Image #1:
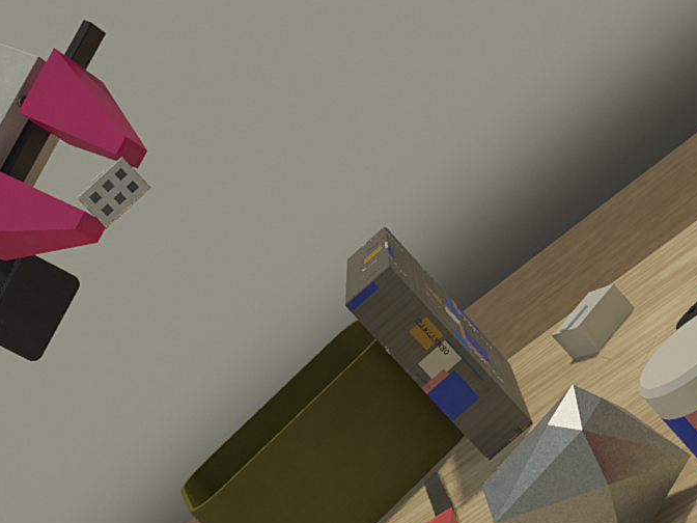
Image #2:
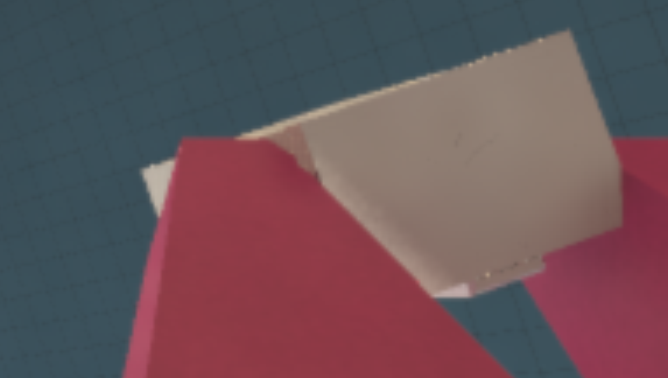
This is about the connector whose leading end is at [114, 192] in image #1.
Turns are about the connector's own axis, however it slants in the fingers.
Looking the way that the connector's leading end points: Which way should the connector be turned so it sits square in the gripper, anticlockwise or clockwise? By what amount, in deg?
19° clockwise

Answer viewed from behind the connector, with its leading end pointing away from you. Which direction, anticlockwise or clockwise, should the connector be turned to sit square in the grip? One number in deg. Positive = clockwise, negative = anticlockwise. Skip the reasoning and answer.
+19

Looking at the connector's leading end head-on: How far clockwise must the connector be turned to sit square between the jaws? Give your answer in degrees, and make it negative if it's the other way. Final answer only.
-19
